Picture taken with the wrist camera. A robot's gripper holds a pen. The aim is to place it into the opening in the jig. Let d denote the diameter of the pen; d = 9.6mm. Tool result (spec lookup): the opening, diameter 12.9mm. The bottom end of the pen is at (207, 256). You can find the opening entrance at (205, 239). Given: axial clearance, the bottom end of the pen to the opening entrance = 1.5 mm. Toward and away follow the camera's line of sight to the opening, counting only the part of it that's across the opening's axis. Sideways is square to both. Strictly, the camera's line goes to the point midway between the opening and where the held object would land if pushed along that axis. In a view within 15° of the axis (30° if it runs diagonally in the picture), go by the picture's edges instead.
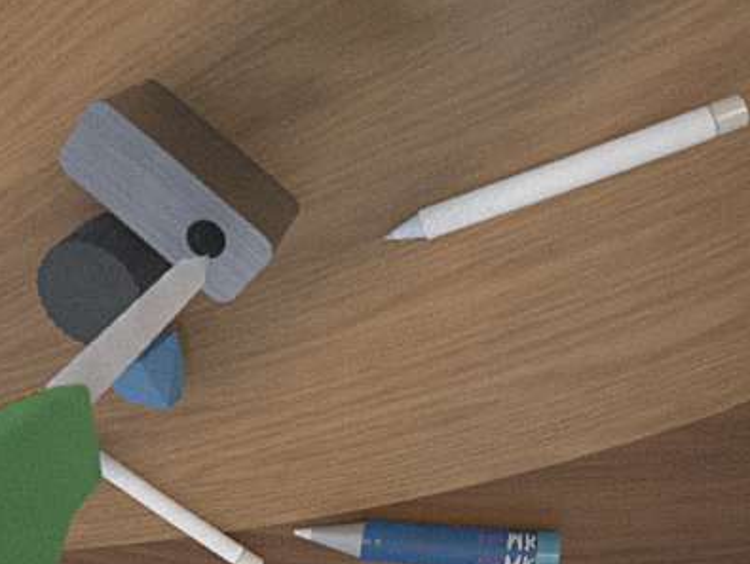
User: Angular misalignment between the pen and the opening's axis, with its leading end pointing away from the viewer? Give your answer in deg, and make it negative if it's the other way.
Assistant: 0

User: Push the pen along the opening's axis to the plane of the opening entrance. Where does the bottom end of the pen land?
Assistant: (209, 254)

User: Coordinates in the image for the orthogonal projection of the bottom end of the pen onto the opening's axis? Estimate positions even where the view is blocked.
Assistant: (204, 241)

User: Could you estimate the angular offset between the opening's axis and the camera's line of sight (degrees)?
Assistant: 30

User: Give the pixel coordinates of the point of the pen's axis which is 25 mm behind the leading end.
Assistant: (173, 290)

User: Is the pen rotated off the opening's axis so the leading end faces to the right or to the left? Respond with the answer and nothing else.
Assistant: Right

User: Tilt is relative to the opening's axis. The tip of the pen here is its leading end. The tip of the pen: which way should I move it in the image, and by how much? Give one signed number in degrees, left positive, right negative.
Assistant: 3°

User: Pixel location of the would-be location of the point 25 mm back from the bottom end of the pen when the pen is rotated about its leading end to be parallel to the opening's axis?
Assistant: (176, 293)

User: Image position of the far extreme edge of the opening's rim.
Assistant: (194, 253)

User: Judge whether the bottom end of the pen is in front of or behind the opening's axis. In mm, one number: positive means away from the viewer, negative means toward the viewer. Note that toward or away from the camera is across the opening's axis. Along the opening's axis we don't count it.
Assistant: 3.2

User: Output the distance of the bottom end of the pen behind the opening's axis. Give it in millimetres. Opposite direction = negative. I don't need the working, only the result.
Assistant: 3.2
